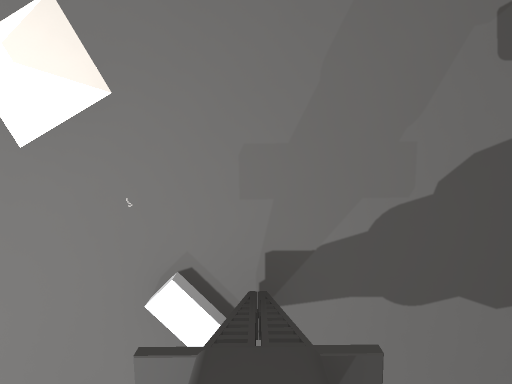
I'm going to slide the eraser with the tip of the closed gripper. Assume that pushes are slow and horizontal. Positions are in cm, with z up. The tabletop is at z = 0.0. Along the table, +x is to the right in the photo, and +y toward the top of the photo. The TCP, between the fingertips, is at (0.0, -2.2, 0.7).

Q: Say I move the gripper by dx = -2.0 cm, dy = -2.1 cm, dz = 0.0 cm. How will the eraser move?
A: It slides, and turns clockwise by about 25° (seen from above).

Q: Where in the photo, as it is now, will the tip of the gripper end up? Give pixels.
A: (221, 340)

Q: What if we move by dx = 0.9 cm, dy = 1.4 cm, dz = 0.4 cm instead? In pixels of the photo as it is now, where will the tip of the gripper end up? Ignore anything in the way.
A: (274, 280)

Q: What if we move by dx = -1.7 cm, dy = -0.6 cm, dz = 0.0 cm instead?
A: (225, 314)

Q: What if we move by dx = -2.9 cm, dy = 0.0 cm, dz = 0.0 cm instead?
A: (202, 303)

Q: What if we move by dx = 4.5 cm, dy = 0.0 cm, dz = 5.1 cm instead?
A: (379, 366)
